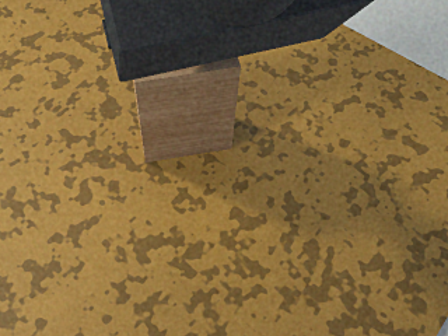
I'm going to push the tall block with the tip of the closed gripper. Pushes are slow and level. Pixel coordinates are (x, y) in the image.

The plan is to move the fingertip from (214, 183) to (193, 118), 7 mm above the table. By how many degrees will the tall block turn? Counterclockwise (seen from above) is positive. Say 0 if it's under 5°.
29
